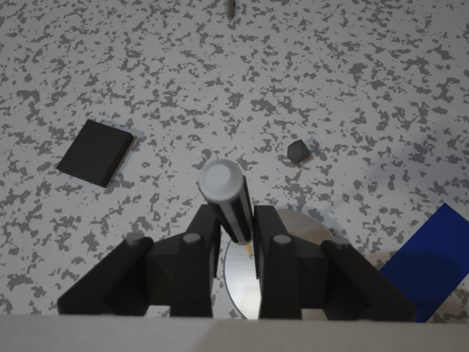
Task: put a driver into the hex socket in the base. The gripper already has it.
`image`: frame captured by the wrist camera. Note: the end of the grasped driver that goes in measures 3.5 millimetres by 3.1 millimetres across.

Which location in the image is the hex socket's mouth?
[251, 256]

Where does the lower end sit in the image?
[250, 252]

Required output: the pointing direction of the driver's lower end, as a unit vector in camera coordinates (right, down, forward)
[0.11, 0.39, 0.91]

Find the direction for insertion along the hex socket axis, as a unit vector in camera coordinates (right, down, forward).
[0.06, 0.39, 0.92]

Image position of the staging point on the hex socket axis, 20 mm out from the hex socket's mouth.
[251, 252]

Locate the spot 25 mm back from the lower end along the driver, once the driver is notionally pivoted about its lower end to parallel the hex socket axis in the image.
[249, 244]

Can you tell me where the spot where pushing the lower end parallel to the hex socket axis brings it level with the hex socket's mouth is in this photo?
[250, 258]

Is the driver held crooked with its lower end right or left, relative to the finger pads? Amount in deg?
Right, 6°

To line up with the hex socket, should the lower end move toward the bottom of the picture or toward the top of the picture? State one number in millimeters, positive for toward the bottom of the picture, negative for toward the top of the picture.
-1.0

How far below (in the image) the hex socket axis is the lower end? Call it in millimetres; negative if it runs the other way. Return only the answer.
1.0

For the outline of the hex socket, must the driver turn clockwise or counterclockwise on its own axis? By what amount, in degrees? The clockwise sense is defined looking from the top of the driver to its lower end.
Unclear from this view: somewhere between 17° clockwise and 29° counterclockwise. A closer look or another angle would help.

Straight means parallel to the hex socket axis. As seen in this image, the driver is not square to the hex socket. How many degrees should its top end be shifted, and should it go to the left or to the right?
3 degrees, to the right

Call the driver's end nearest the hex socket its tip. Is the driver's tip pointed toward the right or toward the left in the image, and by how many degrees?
Toward the right, 3°
